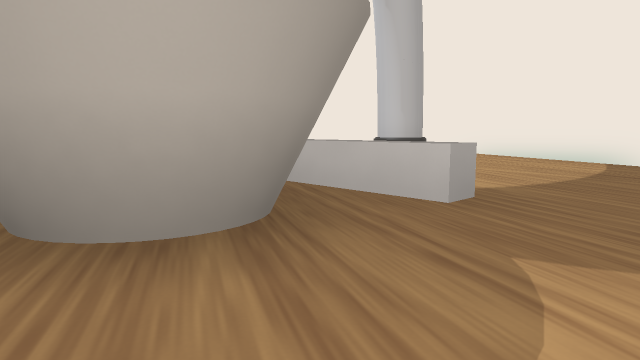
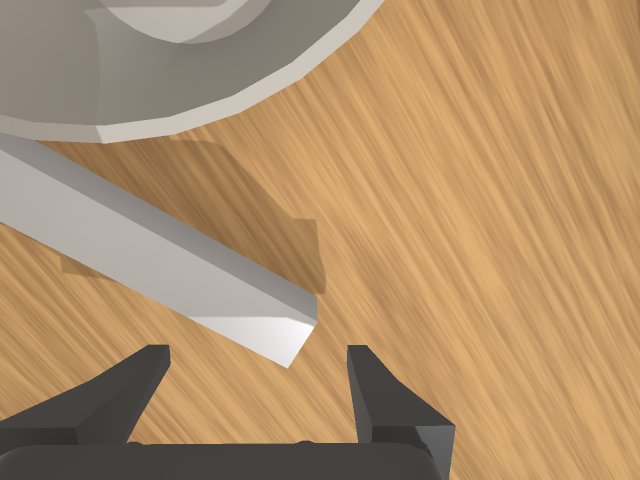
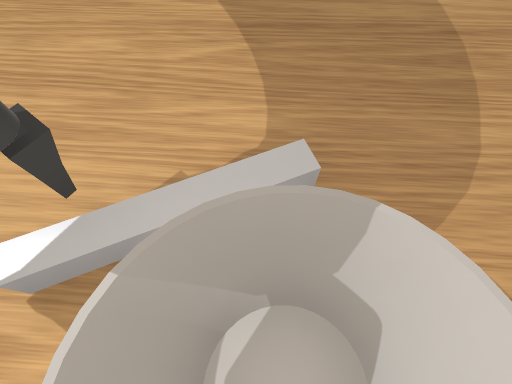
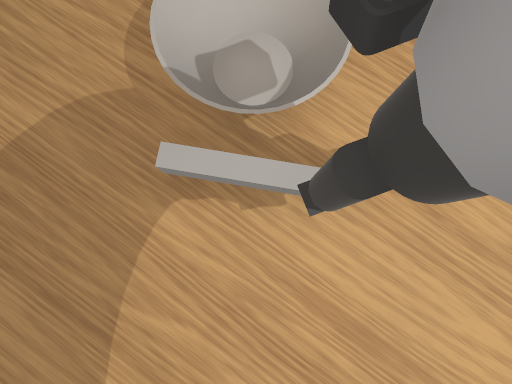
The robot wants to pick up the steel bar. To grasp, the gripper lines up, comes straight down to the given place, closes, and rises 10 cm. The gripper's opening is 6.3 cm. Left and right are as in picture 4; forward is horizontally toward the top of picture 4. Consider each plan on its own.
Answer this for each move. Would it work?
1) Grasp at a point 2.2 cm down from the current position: No
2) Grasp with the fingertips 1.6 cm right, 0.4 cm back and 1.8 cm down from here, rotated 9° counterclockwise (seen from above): No
